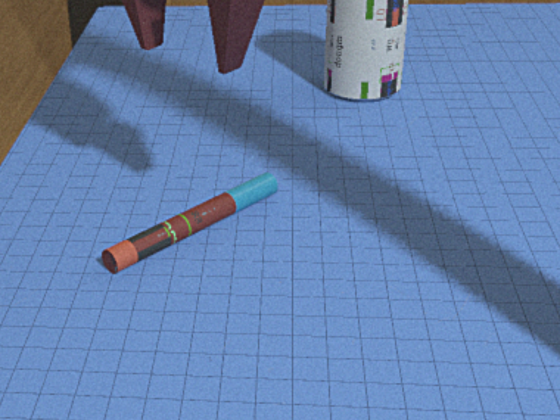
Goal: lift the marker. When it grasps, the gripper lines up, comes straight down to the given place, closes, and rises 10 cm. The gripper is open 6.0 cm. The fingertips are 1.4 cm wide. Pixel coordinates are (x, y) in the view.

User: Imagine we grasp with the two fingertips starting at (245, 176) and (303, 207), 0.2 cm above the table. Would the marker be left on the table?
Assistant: No
